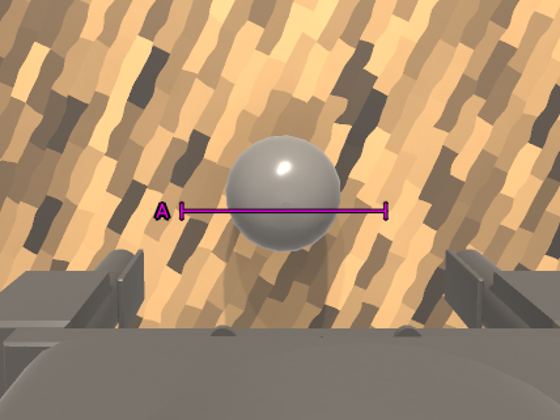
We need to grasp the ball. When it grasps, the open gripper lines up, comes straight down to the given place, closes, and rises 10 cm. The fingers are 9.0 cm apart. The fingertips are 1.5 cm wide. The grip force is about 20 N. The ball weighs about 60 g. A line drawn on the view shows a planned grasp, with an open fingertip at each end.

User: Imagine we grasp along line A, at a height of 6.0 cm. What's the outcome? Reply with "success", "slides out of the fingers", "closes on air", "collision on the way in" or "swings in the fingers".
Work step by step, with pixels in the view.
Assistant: Open fingertips: (181, 211) and (385, 211)
Way in: clear.
Between the pads: nothing. They close 0.2 cm short of it.
Answer: closes on air
